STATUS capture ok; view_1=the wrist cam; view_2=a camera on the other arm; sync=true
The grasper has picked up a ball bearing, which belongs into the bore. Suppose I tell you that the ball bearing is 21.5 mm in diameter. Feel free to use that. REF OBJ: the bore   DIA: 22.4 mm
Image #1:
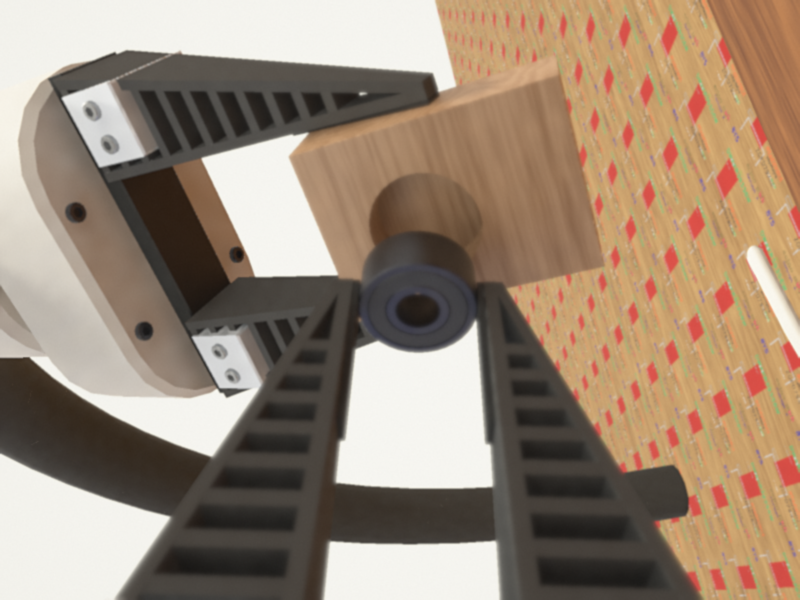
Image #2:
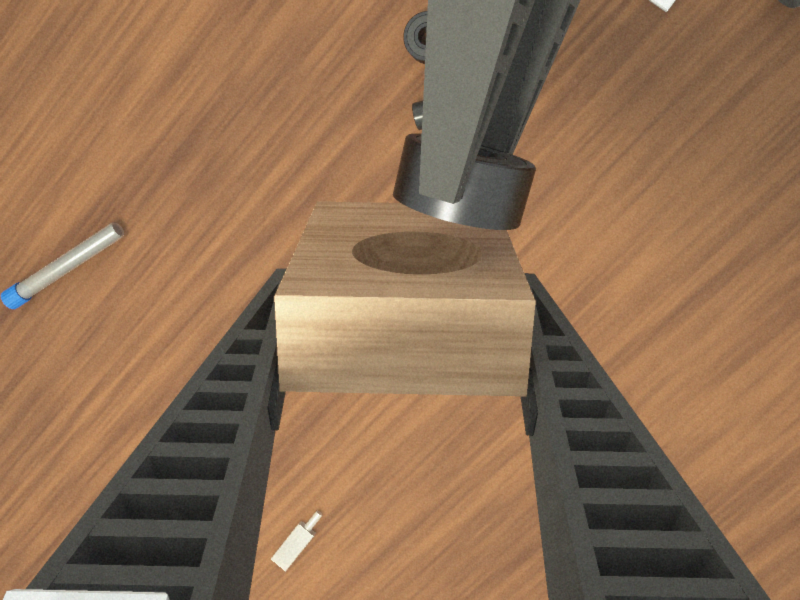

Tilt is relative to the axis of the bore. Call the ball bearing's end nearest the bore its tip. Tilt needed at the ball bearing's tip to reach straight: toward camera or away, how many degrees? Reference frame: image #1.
Away, 8°
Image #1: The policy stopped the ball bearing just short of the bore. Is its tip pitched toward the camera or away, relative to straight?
Its tip is pitched toward the camera.
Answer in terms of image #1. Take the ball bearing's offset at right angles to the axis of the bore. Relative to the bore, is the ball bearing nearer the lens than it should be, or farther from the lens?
Farther
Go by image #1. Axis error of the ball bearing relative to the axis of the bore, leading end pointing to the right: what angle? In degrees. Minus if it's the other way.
-9
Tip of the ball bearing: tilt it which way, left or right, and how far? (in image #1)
9° to the right
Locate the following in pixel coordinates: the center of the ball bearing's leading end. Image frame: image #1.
[418, 277]
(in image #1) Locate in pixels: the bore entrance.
[425, 227]
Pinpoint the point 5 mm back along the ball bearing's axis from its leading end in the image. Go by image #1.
[418, 294]
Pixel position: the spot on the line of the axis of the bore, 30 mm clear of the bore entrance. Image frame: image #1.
[402, 304]
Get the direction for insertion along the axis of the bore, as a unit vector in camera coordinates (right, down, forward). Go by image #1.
[0.15, -0.49, 0.86]
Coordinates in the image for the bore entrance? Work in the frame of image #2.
[416, 251]
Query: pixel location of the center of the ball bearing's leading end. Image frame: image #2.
[456, 208]
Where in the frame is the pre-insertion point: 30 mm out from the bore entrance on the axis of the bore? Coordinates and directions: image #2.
[421, 68]
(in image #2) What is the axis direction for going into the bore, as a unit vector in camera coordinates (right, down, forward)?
[-0.02, 0.92, 0.39]
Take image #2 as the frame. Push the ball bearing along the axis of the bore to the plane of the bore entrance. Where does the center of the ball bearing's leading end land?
[454, 256]
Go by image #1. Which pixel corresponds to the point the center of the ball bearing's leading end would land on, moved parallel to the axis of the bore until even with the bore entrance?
[423, 258]
